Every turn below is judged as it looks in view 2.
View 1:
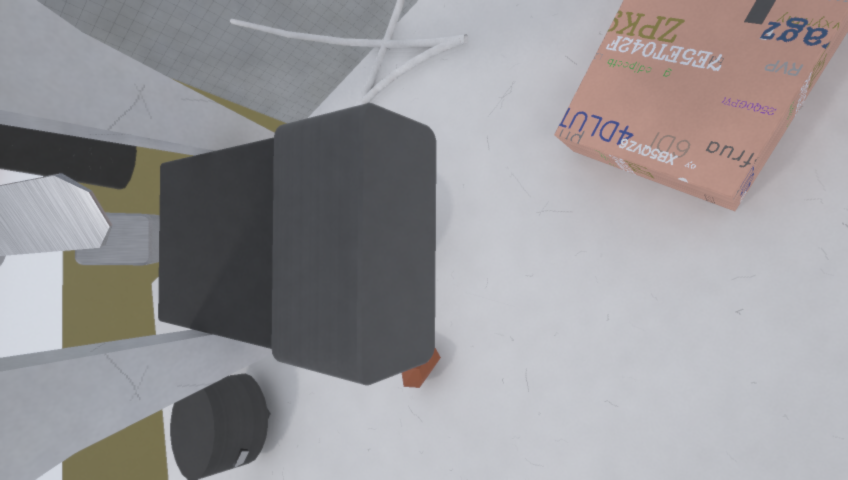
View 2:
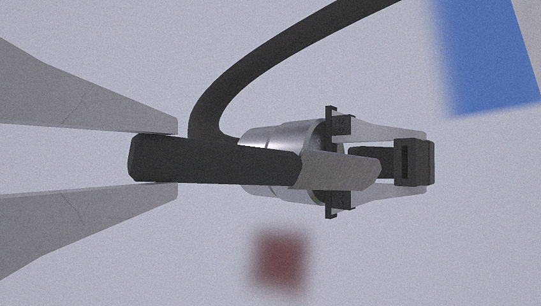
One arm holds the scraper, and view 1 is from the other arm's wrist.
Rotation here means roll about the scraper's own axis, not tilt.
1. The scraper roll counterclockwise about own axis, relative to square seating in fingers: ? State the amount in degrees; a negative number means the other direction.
-29
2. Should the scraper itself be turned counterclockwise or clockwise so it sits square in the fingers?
Counterclockwise
